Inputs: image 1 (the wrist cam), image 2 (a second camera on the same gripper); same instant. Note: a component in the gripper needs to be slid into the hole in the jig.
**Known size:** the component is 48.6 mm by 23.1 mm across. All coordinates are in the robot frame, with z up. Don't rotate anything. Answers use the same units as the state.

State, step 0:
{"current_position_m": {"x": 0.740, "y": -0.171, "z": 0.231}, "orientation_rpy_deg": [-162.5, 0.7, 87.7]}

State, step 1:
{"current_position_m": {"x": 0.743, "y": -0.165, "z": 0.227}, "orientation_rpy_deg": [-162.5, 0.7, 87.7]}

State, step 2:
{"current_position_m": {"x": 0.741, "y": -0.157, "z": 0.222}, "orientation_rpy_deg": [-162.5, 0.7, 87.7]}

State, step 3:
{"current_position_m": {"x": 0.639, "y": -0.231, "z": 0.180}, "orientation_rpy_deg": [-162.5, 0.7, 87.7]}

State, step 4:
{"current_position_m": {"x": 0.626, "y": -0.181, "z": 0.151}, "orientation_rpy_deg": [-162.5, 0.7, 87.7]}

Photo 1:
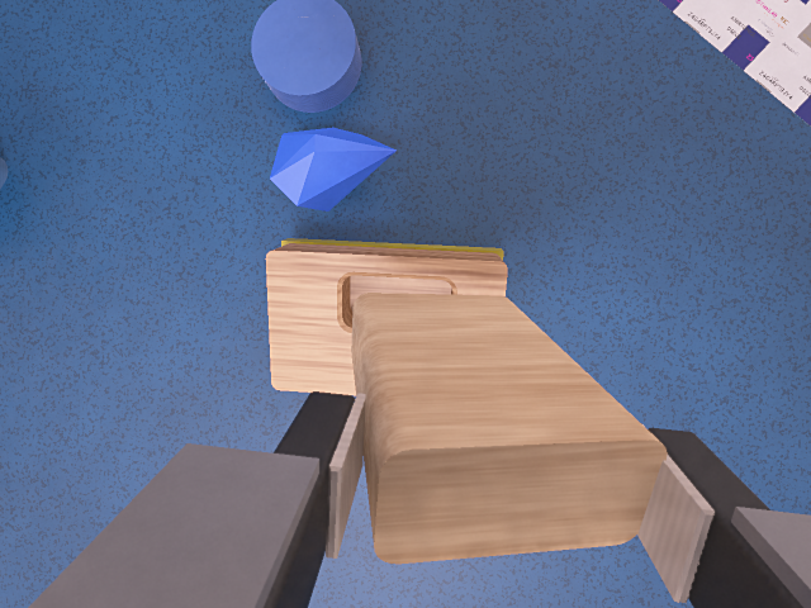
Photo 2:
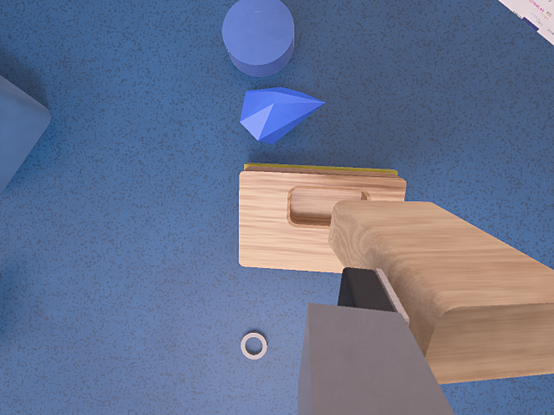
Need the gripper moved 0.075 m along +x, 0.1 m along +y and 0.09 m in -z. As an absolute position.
{"x": 0.701, "y": -0.081, "z": 0.061}
